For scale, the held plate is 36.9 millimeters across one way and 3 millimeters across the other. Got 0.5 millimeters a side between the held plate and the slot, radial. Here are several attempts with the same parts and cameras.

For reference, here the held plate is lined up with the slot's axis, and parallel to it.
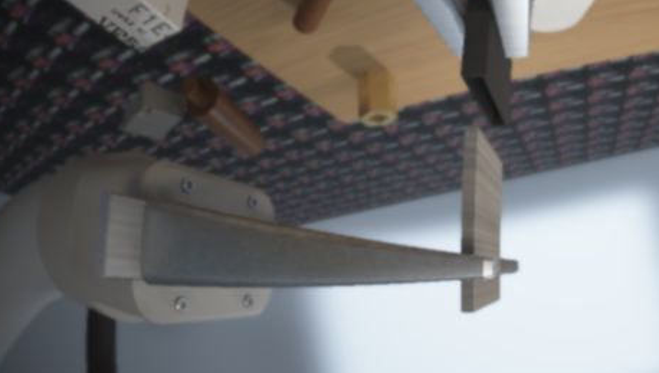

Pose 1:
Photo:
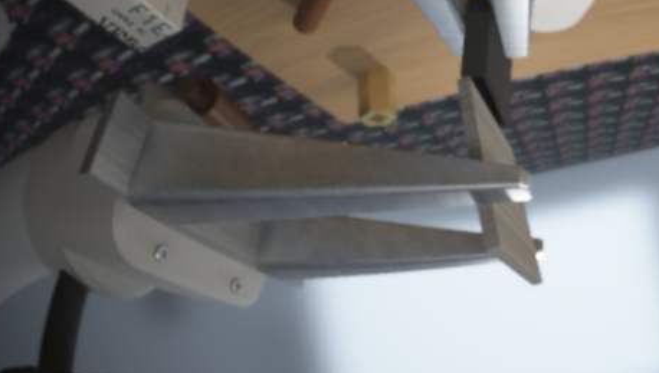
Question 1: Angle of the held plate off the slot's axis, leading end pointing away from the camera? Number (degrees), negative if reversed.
+18

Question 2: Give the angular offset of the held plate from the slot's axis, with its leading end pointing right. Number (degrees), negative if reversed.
-11

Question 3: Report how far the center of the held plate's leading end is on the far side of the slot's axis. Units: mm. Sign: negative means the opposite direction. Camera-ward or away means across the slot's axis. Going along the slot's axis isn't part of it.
-3.4

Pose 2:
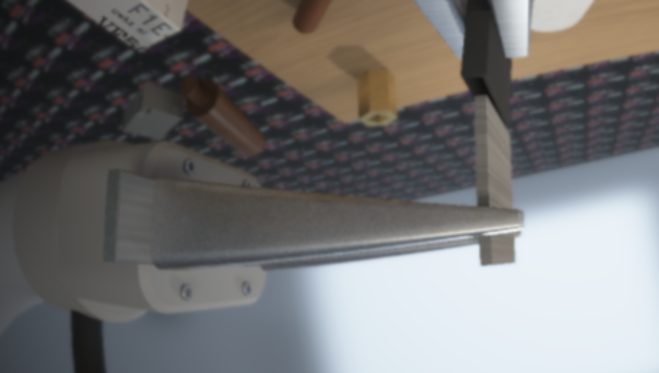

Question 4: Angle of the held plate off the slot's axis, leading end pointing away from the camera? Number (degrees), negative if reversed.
0

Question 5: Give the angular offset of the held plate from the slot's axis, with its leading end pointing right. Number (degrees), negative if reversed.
-4

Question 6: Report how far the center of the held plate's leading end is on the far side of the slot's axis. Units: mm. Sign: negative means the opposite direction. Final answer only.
+6.9

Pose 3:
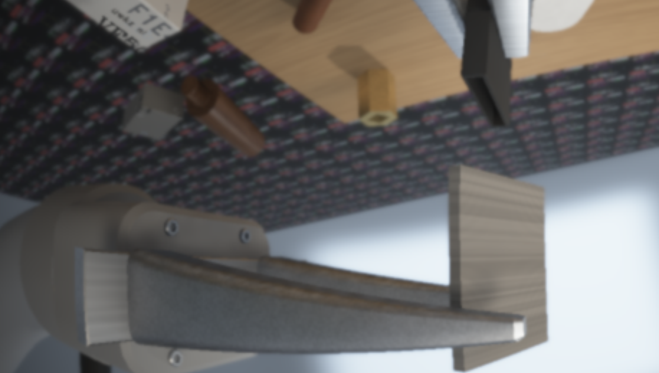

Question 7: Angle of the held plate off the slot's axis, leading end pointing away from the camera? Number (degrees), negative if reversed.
-1

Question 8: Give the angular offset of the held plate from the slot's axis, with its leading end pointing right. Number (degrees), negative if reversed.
-2

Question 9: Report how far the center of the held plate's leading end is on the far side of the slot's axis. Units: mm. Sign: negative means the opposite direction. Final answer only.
-12.1

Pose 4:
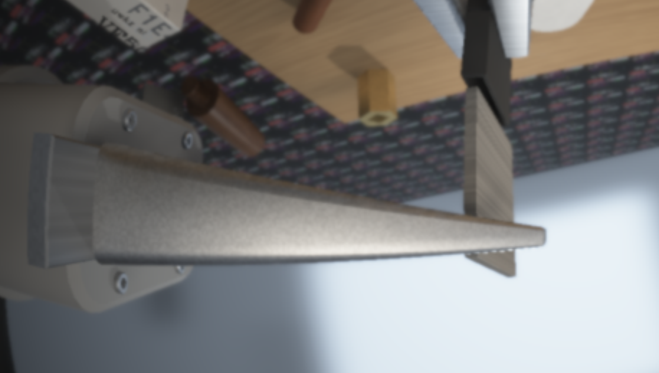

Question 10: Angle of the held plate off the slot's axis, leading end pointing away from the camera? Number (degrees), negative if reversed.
+9

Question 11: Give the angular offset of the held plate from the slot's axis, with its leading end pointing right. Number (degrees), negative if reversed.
-2

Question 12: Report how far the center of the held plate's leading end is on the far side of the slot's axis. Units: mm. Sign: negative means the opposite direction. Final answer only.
+4.1

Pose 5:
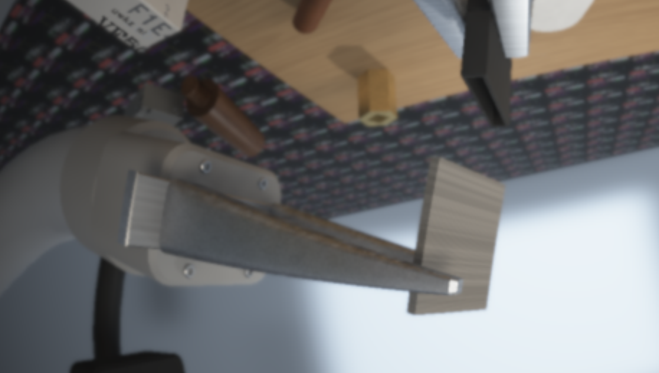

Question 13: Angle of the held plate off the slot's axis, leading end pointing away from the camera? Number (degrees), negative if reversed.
-3

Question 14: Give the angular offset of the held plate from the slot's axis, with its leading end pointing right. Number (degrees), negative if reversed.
+8

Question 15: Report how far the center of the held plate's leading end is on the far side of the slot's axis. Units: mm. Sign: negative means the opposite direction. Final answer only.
+15.0

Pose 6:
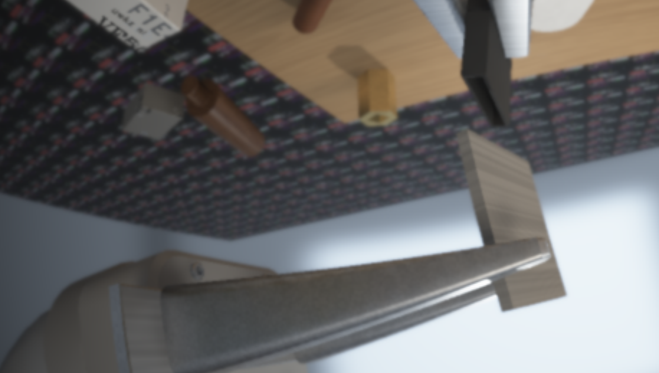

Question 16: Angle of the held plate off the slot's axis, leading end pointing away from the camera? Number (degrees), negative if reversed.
+8

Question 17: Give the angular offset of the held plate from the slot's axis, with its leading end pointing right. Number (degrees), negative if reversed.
-15

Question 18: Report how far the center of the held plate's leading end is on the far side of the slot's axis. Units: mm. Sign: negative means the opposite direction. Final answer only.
-0.6

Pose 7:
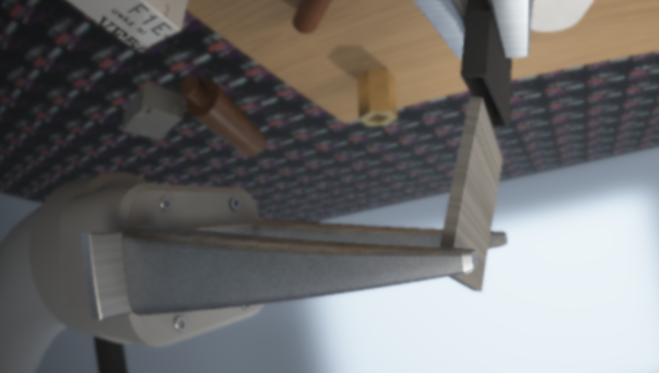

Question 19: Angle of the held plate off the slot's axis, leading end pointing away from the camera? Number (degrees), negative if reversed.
+9

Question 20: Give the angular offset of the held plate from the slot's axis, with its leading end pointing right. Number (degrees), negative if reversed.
+8

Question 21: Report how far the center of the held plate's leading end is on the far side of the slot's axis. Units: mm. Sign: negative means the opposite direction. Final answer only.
+2.6
